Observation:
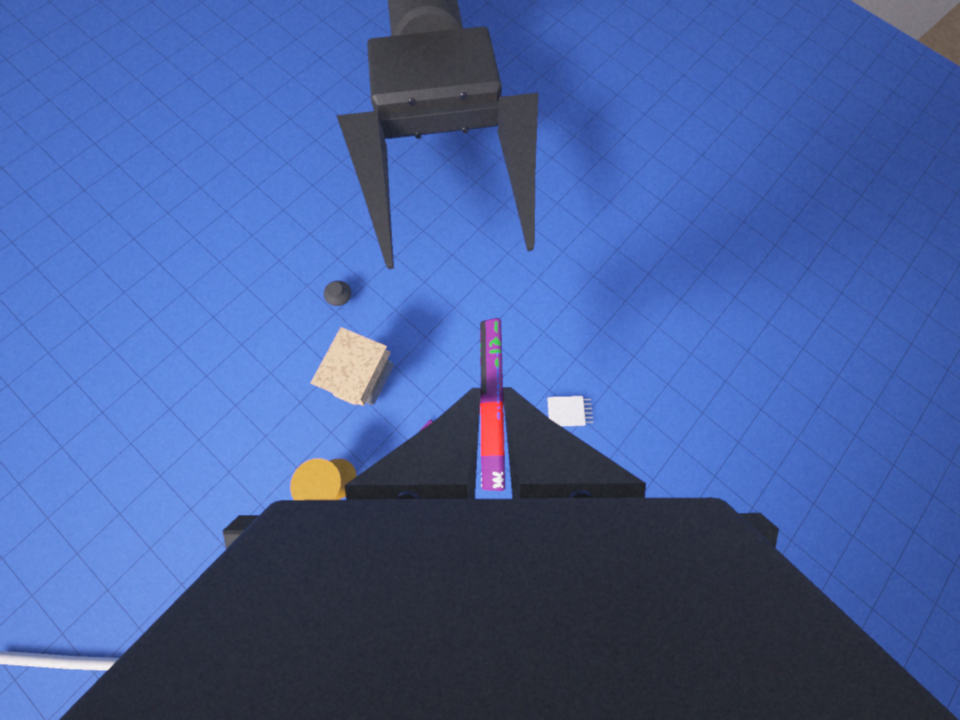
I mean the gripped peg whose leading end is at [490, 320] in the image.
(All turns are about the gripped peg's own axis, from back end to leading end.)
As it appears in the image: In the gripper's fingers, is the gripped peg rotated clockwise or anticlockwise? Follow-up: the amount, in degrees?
anticlockwise, 28.5°

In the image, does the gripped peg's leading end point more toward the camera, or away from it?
away
